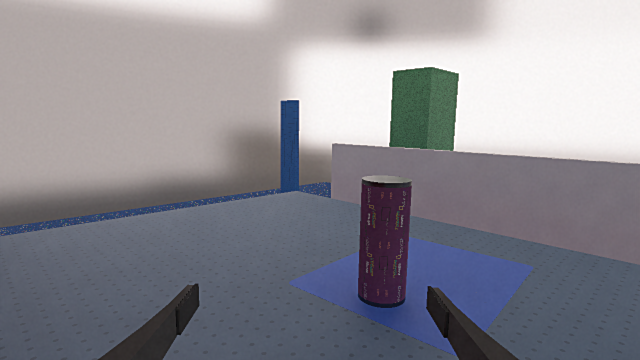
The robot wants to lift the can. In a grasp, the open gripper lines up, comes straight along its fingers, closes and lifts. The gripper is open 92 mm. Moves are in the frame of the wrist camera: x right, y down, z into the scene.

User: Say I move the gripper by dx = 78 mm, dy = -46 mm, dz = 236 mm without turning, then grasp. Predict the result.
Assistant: It's held firmly, and lifts cleanly.
